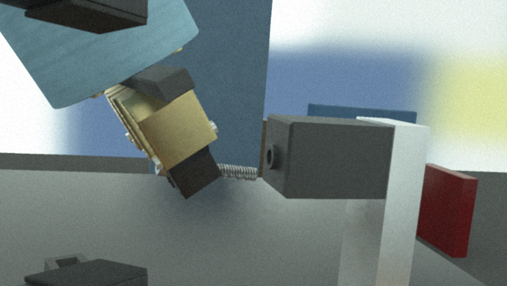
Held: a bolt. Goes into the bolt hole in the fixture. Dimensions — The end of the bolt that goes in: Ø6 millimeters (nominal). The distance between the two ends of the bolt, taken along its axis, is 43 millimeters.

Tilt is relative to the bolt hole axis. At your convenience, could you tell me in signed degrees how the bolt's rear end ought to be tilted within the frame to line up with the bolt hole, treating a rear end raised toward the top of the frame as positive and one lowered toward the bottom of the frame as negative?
-5°
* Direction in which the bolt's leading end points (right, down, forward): [0.88, 0.12, 0.46]
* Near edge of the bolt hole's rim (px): [271, 156]
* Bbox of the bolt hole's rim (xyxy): [266, 149, 271, 164]
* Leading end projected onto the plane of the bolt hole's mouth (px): [266, 174]
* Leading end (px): [255, 174]

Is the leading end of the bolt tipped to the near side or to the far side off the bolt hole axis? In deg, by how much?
Far side, 10°
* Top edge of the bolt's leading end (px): [255, 167]
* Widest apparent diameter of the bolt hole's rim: 16 px
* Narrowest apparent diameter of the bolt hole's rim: 5 px
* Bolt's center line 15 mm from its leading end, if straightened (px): [221, 173]

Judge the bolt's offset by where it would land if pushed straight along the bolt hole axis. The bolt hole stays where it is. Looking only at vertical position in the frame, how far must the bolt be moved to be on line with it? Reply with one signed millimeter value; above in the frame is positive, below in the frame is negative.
+7.9 mm

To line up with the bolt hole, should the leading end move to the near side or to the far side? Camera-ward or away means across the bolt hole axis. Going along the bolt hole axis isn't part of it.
Near side
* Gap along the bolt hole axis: 5.4 mm
